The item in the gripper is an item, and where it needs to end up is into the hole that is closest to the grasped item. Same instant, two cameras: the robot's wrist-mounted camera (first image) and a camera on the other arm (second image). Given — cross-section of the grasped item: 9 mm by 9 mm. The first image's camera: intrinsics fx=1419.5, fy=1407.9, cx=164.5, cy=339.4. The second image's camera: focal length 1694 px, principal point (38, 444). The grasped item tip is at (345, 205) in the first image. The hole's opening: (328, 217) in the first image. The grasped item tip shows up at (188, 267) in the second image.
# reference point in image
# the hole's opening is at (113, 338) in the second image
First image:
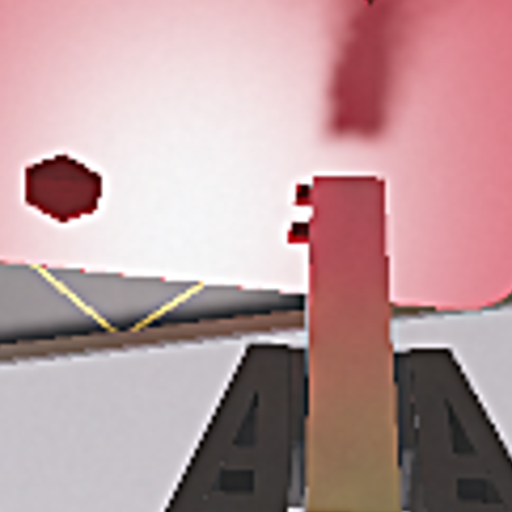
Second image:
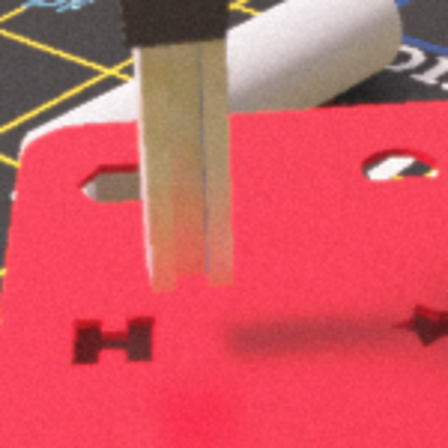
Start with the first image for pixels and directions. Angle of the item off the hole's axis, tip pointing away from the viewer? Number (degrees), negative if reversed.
0

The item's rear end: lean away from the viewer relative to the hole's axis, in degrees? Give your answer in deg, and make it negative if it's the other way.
0

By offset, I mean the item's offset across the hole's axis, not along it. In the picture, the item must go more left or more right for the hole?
More left

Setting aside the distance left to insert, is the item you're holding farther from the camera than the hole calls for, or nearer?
Nearer

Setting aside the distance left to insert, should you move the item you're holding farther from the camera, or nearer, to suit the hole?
Farther

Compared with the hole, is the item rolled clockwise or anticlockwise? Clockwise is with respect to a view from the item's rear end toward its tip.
Anticlockwise

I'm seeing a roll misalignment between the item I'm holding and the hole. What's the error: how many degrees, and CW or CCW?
6° CCW

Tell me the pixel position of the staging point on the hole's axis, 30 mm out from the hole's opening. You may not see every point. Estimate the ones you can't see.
(331, 361)

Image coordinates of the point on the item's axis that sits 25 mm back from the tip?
(347, 330)

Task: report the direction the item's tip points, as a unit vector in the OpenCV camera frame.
[0.09, -0.65, 0.75]

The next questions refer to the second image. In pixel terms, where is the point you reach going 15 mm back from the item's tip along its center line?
(183, 148)

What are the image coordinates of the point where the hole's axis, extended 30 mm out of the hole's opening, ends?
(94, 109)

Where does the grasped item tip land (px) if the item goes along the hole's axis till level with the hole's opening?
(192, 338)

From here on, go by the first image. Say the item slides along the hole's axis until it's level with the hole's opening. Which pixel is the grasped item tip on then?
(344, 162)
